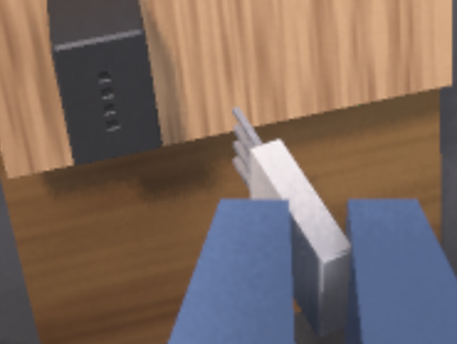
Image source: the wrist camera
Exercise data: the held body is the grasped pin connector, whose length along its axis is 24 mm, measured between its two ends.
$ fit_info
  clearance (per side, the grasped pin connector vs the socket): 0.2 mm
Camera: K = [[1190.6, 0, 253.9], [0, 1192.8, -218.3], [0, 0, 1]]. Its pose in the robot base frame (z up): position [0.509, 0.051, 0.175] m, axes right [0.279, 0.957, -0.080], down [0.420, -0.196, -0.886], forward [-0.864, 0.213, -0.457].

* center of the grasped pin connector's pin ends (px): (235, 135)
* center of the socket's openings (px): (108, 101)
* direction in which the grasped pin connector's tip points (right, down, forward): [-0.42, -0.41, 0.81]
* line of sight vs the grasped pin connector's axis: 48°
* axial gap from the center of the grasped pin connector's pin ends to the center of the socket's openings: 9 mm
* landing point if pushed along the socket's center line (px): (221, 83)
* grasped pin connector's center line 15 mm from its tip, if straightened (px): (263, 234)
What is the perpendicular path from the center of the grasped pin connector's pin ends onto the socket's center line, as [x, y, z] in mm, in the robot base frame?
[-1.1, -13.8, 0.8]
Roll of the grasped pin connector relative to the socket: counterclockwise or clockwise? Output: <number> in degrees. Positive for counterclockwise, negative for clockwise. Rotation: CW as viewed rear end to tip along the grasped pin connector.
-5
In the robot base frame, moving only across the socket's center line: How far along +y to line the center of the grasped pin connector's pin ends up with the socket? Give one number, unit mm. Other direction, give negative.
-14
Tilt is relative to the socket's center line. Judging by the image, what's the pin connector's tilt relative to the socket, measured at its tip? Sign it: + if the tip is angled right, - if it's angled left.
-13°
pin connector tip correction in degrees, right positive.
13
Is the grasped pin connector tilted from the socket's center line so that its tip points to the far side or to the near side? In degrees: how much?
2° to the near side
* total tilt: 13°
